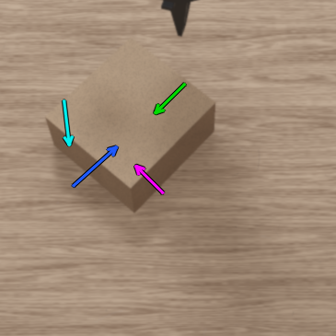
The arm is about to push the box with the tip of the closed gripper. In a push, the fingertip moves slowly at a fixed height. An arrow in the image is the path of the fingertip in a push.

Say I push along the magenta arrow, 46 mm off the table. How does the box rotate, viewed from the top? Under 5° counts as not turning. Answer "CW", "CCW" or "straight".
CW
